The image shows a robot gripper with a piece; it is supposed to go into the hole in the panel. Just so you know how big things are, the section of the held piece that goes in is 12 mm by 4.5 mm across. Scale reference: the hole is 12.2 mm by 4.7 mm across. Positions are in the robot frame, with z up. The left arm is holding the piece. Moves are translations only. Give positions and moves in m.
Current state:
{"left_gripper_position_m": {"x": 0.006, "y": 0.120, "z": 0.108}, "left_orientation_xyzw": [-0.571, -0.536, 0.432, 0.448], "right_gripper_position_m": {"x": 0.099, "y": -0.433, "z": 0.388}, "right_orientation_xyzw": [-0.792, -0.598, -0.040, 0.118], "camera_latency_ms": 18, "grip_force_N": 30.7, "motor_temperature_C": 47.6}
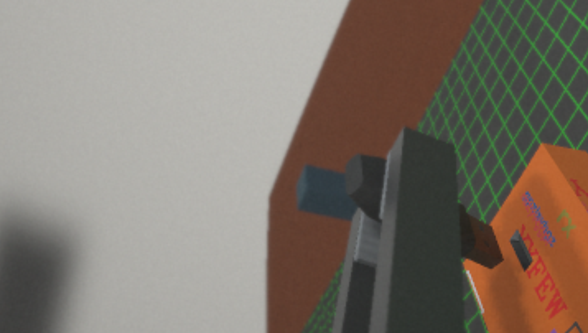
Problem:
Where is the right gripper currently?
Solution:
{"x": 0.099, "y": -0.433, "z": 0.388}
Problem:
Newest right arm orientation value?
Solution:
[-0.792, -0.598, -0.040, 0.118]
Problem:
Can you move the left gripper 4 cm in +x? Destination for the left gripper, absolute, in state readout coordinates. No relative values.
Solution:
{"x": 0.046, "y": 0.120, "z": 0.108}
